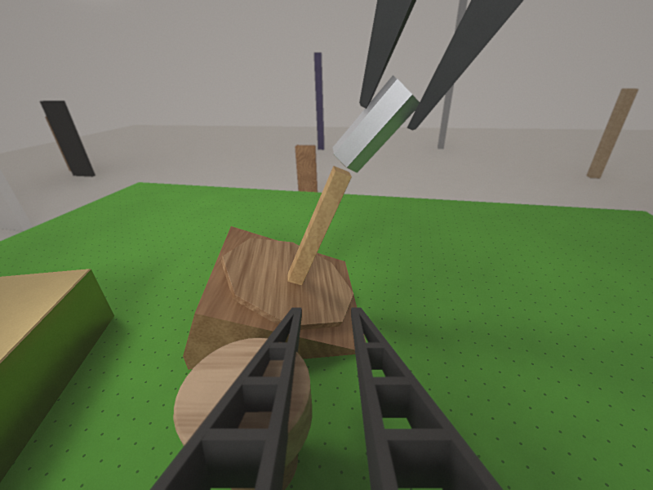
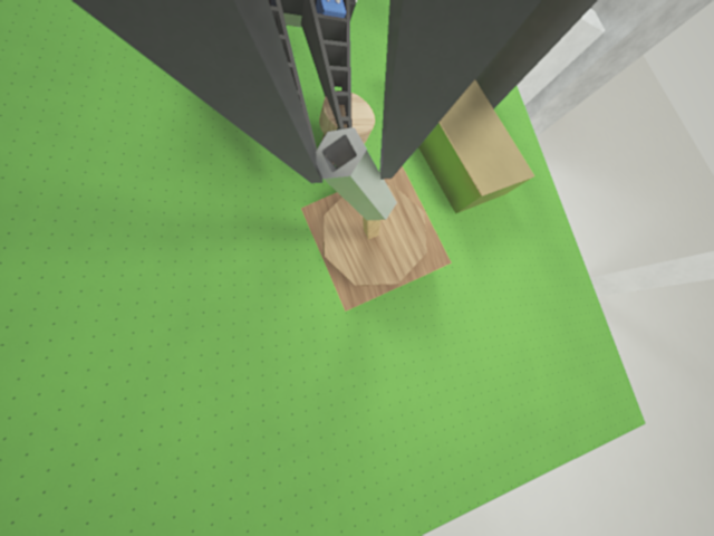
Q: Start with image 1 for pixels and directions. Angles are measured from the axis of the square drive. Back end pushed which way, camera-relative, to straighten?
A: Away from the camera.
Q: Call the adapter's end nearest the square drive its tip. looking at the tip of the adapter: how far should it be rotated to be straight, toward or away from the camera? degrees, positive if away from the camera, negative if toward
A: -5°
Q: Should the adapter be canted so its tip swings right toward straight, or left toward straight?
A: Right
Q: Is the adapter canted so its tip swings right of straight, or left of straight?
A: Left
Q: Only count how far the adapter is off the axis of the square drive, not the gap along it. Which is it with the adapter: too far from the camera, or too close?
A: Too far from the camera, 7.3 mm.
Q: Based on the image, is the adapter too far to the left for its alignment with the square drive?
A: Yes
